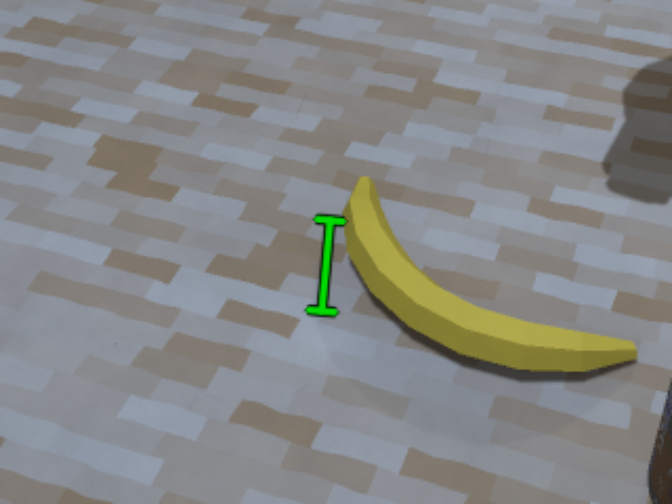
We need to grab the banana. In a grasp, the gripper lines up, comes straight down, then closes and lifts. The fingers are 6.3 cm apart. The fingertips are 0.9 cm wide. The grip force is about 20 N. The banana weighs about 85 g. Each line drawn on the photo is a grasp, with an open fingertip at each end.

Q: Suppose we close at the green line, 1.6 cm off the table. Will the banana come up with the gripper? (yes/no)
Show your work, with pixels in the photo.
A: Open fingertips: (330, 220) and (321, 311)
Way in: clear.
Between the pads: nothing. They close 0.6 cm to the side of it.
Answer: no
